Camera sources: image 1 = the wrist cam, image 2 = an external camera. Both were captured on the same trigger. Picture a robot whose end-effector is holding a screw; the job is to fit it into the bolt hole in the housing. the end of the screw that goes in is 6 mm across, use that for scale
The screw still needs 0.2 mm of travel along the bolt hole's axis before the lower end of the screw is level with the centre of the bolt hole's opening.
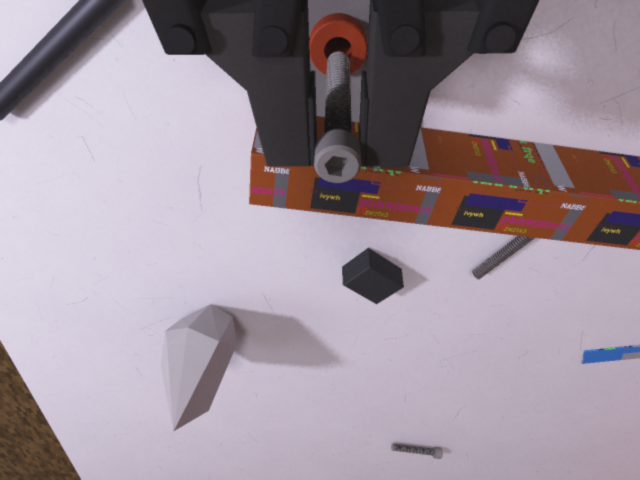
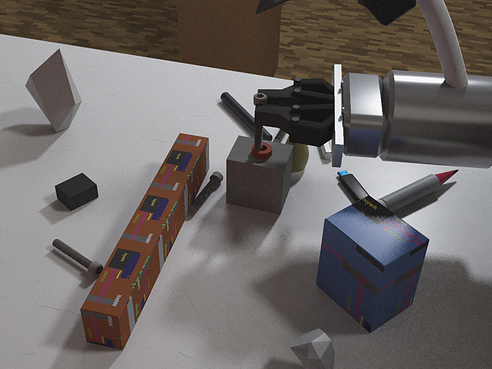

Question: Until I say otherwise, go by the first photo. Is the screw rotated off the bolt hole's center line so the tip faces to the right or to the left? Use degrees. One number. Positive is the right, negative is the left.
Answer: 0

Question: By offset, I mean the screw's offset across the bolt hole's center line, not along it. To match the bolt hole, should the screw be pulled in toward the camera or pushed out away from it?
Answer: Pulled in

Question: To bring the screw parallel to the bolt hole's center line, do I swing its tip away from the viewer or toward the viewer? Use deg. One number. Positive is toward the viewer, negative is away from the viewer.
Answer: 0

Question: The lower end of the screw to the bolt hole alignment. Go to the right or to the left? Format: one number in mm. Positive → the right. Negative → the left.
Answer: -0.1

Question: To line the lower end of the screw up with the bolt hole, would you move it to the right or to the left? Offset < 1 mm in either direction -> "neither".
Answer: neither

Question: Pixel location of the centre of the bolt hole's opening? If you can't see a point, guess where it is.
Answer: x=338, y=50

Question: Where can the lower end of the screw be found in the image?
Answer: x=338, y=62

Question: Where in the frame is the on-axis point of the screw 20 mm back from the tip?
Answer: x=338, y=102

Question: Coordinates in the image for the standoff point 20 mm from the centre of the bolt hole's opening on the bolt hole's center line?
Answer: x=337, y=90

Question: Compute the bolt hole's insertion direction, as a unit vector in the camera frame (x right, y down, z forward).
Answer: [0.03, -0.72, 0.70]

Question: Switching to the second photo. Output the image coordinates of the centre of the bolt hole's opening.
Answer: x=262, y=147

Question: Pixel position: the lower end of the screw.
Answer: x=258, y=147

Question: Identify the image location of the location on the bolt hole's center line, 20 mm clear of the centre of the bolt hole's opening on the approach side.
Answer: x=263, y=125

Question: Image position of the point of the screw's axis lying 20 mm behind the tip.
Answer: x=259, y=124

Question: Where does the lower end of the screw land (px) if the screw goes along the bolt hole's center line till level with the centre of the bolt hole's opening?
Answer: x=258, y=147

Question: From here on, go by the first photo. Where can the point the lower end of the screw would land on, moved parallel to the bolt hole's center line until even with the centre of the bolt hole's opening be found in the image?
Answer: x=338, y=61

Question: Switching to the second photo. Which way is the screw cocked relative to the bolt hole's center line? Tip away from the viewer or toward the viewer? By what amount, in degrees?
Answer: 0°
